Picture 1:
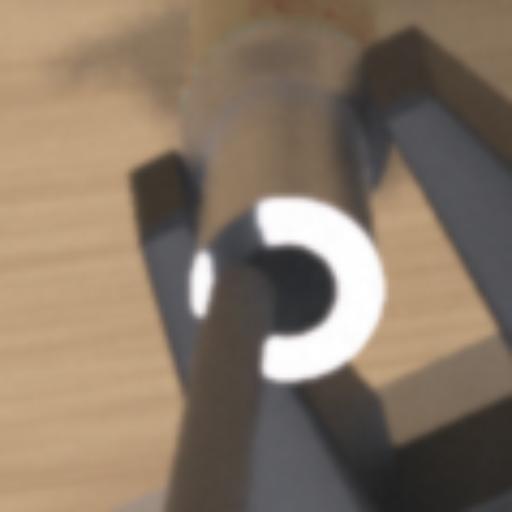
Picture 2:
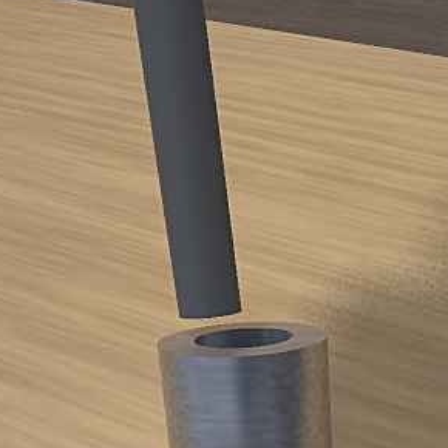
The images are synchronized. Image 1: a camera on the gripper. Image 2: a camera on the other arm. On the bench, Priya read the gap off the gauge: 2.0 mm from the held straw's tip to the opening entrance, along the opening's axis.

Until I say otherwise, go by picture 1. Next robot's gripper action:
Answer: Tilt the held straw's back end 3° right, pivoting on its tip. Move the held straw 4.0 mm right. Then push it straight in.
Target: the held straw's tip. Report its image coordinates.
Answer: x=240, y=297
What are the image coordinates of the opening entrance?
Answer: x=287, y=291
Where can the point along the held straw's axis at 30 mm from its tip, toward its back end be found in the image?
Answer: x=212, y=471
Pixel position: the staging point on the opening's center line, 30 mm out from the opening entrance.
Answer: x=289, y=461
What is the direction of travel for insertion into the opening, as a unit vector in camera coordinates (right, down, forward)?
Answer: [-0.01, -0.59, 0.81]
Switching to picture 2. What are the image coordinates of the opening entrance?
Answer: x=244, y=337
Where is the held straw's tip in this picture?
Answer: x=210, y=313
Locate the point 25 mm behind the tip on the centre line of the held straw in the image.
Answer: x=172, y=27
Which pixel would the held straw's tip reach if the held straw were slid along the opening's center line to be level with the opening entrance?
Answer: x=212, y=333
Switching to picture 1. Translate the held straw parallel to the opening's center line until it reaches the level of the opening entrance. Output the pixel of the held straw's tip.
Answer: x=240, y=288
